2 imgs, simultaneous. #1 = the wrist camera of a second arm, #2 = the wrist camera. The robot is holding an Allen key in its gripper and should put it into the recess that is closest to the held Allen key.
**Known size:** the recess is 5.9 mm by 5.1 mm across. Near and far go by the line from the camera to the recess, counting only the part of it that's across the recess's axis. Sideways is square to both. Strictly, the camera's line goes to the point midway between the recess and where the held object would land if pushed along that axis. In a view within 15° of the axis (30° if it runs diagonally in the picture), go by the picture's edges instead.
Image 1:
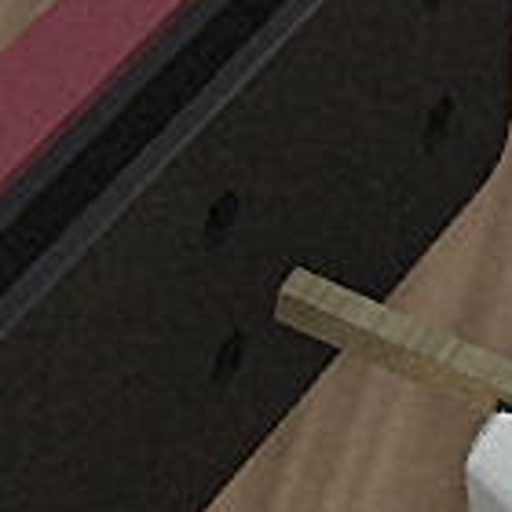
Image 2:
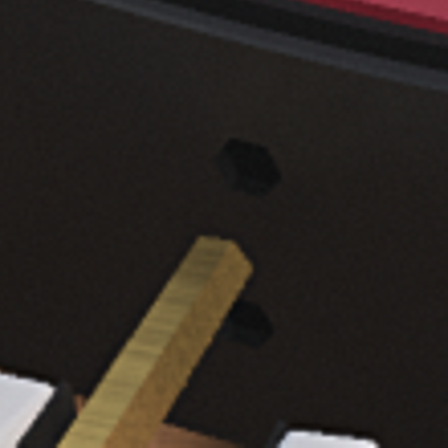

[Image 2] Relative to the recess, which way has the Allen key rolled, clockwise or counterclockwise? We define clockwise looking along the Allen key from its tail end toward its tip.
counterclockwise

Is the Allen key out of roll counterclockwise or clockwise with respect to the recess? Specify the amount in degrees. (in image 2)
9 degrees counterclockwise

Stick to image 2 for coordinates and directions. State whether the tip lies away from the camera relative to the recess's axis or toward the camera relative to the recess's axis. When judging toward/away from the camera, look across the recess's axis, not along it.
away

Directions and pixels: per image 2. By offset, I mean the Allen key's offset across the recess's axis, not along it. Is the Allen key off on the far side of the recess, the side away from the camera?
Yes

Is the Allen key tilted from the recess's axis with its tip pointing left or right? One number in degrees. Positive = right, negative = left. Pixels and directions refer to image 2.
0

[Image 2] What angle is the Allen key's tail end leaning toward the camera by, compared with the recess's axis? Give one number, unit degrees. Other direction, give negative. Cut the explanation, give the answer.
0
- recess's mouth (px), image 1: (220, 221)
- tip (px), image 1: (288, 294)
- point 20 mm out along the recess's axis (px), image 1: (429, 312)
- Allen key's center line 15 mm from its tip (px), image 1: (443, 363)
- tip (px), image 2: (221, 260)
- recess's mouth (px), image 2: (247, 168)
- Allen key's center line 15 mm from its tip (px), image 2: (152, 369)
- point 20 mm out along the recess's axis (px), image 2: (157, 303)
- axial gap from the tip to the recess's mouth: 6.3 mm
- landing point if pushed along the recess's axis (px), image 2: (247, 220)
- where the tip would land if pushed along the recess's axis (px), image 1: (224, 265)

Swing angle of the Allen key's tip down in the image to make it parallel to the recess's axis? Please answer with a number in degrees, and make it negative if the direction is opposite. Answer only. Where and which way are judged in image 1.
0
